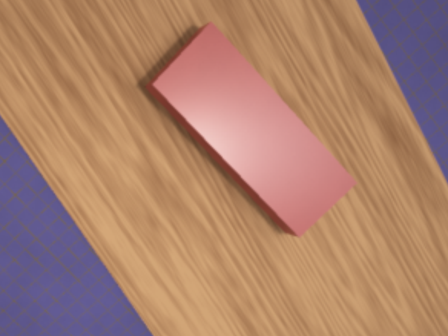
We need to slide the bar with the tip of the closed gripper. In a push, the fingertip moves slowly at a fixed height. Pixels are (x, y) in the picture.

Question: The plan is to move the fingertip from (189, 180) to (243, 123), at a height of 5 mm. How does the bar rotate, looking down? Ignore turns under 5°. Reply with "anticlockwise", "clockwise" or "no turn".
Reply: clockwise
